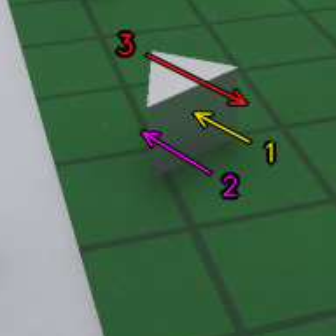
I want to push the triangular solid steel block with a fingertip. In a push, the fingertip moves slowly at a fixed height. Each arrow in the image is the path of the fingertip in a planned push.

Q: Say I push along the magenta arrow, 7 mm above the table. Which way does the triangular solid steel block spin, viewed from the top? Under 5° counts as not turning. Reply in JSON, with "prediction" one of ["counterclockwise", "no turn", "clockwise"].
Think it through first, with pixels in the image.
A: The push goes from [209, 172] to [143, 132].
In the image, it goes mostly left.
The center of mass is at [180, 109]. Projected to the push's height, it's at [180, 126].
The push's line passes below the center of mass.
Pushing left, below the center of mass, turns it clockwise.
Answer: {"prediction": "clockwise"}
